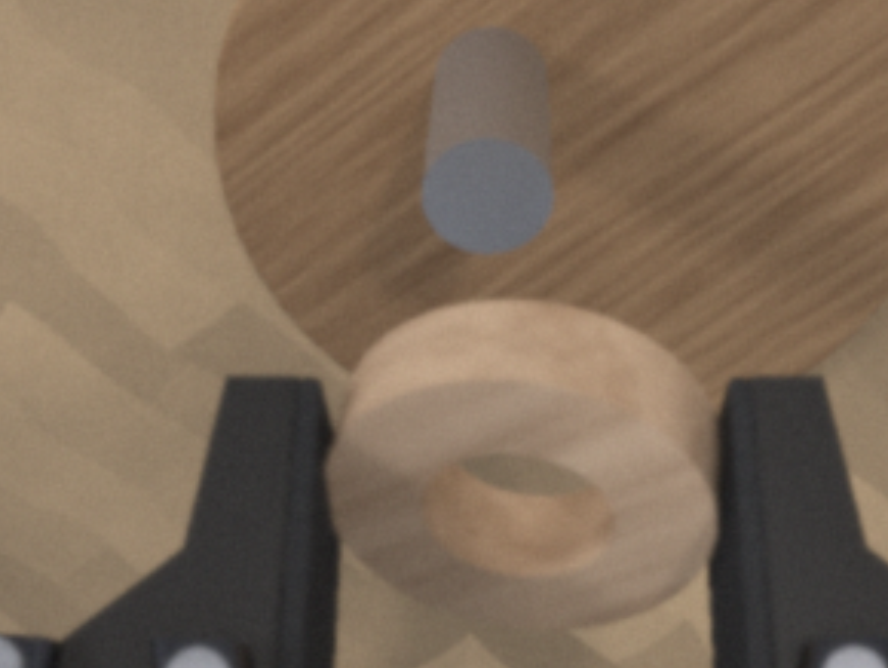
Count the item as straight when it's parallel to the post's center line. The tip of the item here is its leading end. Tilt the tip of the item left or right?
Left
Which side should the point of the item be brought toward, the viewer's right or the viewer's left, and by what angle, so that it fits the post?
The viewer's left, 7°
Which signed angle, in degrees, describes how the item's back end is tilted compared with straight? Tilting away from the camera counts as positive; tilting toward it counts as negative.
+10°
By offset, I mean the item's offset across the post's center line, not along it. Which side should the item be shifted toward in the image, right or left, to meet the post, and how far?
Left, 4.2 mm
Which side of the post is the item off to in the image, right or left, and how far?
Right, 4.2 mm
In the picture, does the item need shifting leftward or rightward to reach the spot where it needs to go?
It needs shifting leftward.
